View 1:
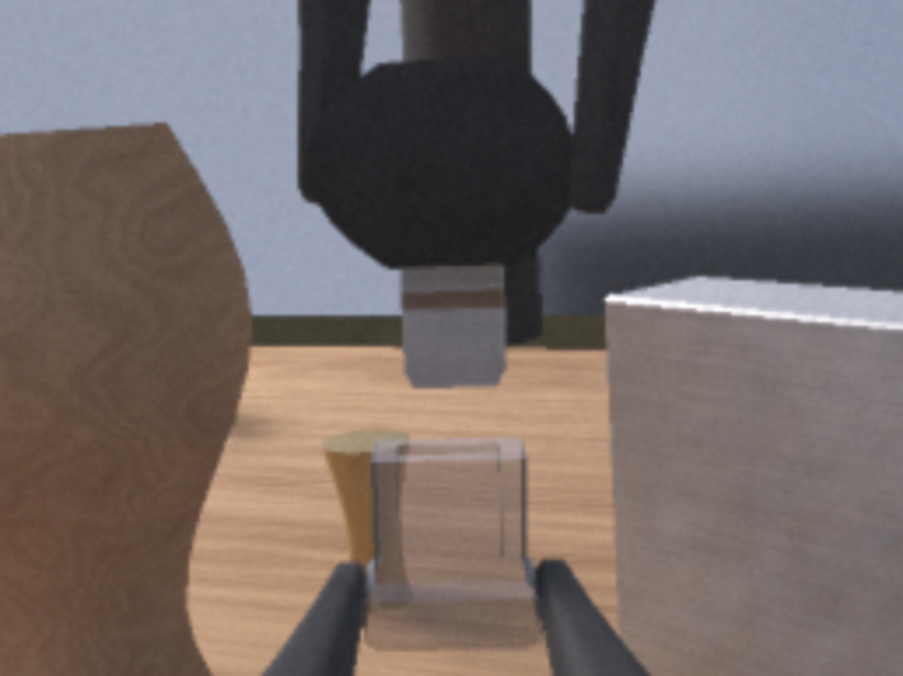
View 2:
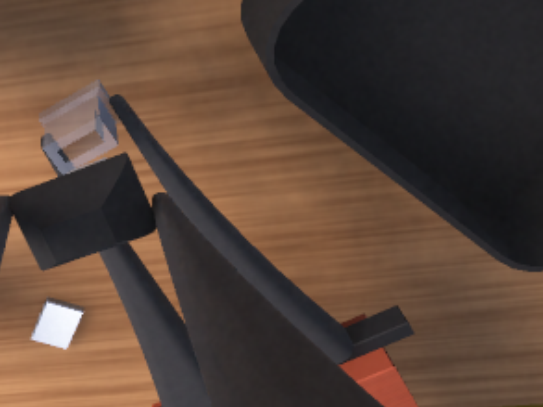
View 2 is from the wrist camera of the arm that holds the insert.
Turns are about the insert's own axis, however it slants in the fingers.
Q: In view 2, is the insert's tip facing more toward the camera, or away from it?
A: away
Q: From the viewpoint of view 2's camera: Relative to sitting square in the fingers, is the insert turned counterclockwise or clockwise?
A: counterclockwise
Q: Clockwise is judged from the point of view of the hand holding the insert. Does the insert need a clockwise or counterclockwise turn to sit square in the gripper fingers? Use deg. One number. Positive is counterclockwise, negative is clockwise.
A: -22.7
